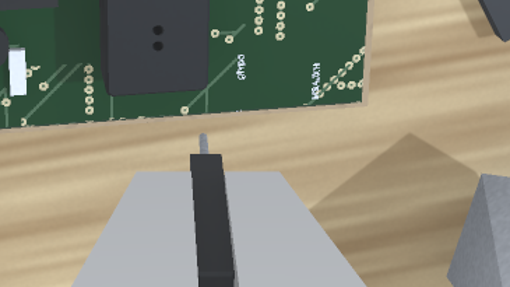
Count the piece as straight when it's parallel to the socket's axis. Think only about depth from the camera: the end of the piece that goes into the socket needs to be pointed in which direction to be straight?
Toward the camera
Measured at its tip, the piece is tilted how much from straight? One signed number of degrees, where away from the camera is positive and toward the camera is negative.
+3°
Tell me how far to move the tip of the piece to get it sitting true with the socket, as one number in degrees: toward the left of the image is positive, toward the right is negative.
8°
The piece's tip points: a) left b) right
b
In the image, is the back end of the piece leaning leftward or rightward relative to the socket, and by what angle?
Leftward, 8°
